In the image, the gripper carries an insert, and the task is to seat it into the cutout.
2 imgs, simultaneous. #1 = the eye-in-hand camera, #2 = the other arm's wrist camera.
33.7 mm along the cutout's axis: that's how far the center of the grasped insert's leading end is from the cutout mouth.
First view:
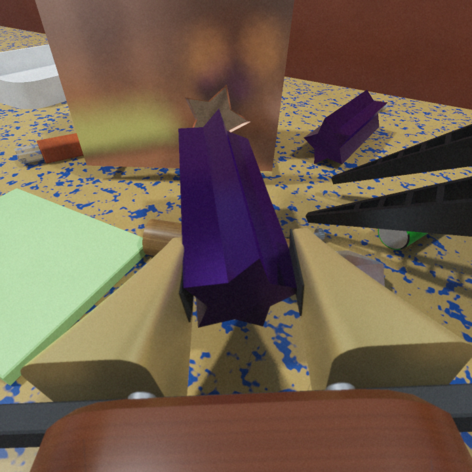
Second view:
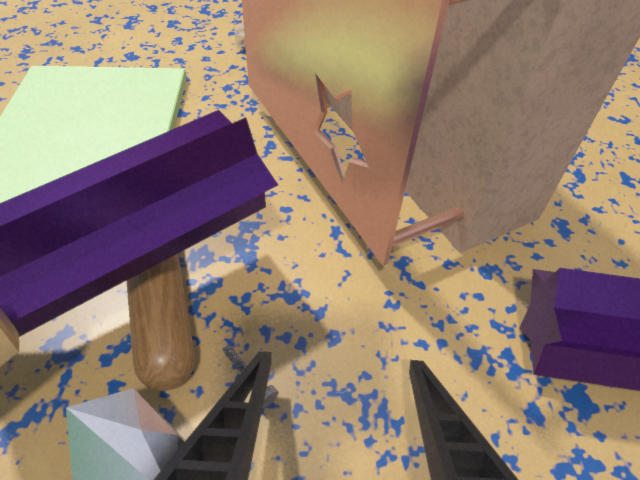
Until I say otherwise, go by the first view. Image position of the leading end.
(212, 144)
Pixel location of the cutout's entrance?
(215, 120)
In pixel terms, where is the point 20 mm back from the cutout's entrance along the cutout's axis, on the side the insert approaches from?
(213, 133)
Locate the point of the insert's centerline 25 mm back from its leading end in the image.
(217, 170)
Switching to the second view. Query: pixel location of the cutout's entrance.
(336, 130)
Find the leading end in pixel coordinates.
(247, 157)
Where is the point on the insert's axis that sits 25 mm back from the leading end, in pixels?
(179, 190)
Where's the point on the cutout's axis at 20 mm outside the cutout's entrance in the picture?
(285, 146)
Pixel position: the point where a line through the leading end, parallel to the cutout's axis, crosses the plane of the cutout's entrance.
(336, 130)
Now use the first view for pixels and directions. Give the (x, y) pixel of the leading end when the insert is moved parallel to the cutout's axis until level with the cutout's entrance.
(215, 120)
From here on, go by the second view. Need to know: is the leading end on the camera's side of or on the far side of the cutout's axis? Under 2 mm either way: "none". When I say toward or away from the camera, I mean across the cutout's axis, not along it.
none
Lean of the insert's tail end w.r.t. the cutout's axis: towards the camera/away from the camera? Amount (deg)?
4.0° towards
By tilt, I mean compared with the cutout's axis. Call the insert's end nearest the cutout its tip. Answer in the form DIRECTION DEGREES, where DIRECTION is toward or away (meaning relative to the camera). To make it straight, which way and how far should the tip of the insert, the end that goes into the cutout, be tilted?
toward 4.0
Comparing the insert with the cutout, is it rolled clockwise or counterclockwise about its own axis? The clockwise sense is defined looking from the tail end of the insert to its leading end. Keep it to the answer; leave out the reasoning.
Counterclockwise
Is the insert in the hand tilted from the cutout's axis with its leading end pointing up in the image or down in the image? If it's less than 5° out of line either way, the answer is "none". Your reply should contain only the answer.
Up
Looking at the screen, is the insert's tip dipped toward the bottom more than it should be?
No
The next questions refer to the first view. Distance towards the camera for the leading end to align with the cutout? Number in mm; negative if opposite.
0.0
